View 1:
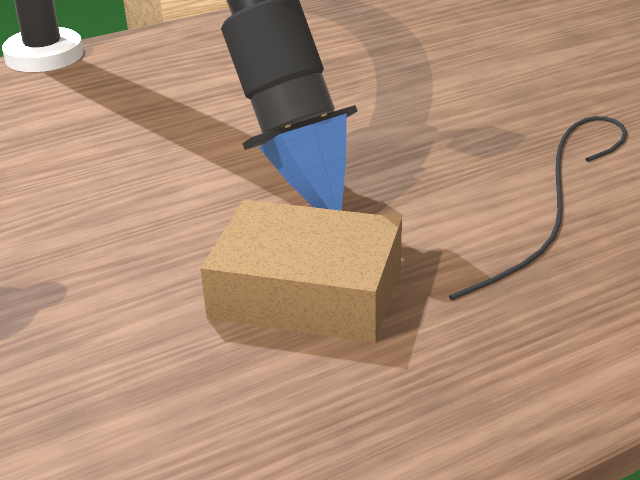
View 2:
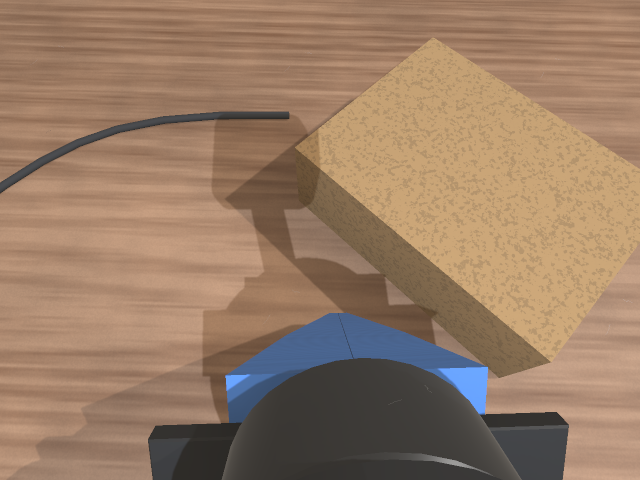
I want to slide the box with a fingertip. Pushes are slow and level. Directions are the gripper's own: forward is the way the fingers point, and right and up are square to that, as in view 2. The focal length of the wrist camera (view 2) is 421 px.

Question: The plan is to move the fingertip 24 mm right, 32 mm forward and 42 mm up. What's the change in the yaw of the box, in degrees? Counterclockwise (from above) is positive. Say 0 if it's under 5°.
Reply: -9

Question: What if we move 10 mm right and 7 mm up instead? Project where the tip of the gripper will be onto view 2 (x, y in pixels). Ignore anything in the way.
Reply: (362, 315)
